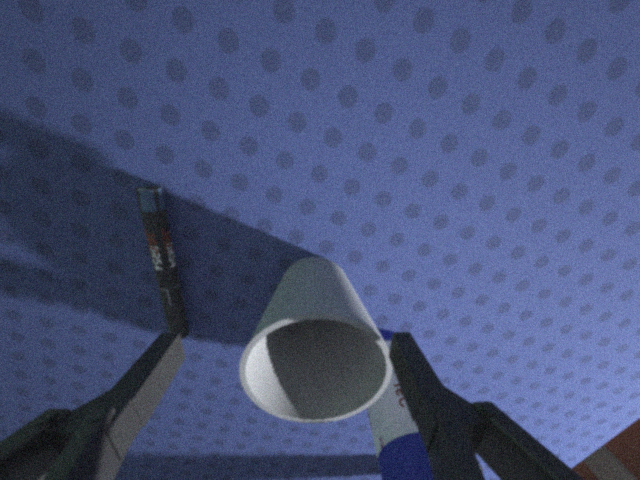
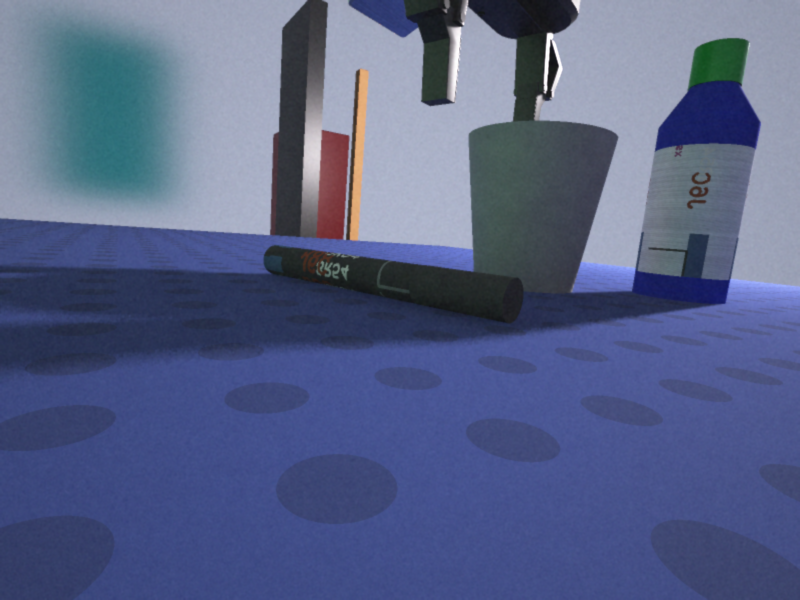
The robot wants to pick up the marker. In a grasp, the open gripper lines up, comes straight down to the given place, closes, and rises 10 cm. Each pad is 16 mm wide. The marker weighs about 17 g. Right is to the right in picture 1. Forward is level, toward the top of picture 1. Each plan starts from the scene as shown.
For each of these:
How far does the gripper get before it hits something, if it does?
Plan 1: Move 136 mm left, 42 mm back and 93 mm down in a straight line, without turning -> About 12 mm
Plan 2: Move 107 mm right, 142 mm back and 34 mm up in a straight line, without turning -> All the way
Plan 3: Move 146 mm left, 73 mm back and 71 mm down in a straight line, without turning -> About 15 mm
